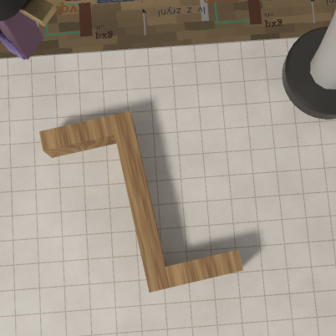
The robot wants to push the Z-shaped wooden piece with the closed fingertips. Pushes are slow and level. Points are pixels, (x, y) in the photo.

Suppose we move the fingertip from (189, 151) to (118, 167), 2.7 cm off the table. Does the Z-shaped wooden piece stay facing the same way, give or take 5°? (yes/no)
no
